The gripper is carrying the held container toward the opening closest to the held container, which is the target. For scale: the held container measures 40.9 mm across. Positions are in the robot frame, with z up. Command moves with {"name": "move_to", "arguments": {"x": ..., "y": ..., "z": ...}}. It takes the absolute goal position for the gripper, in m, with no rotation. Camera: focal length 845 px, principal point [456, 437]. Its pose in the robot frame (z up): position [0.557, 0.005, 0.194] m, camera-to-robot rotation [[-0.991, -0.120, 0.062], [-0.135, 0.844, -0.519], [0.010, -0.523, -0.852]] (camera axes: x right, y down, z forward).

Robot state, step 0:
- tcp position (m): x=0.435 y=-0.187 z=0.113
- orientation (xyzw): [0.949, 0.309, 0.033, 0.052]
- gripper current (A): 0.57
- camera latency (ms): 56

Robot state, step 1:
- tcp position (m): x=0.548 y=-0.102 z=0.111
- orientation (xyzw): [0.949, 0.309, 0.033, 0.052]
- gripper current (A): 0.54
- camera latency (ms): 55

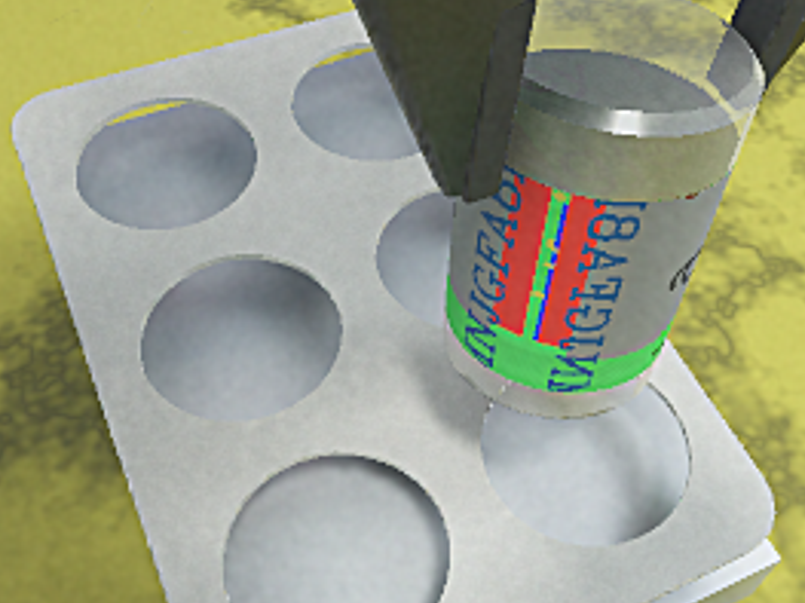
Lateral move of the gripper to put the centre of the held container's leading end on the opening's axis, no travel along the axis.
{"name": "move_to", "arguments": {"x": 0.536, "y": -0.093, "z": 0.110}}
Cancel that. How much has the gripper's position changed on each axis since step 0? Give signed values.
x=0.113 y=0.085 z=-0.002
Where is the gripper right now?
x=0.548 y=-0.102 z=0.111
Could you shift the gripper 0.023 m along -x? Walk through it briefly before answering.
Now at x=0.548 y=-0.102 z=0.111
Move by x=-0.023 y=0.000 z=0.000
x: 0.548 - 0.023 = 0.525
y: -0.102 + 0.000 = -0.102
z: 0.111 + 0.000 = 0.111
So: {"name": "move_to", "arguments": {"x": 0.525, "y": -0.102, "z": 0.111}}
